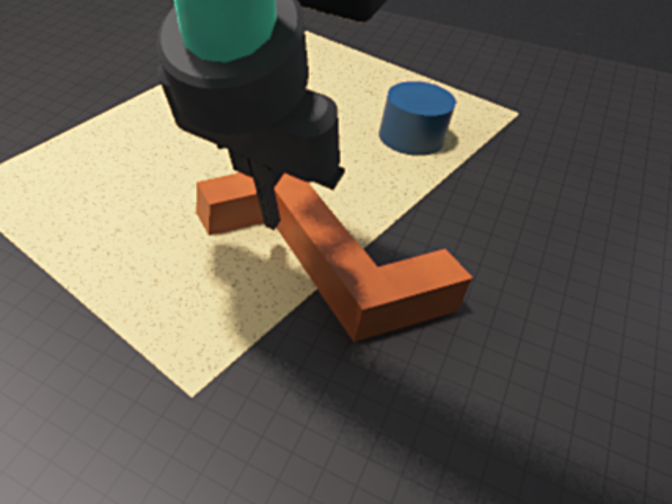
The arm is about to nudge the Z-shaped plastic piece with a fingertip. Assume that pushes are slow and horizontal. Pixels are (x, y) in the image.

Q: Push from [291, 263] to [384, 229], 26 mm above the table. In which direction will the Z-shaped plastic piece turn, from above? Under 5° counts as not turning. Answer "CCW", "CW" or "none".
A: CCW
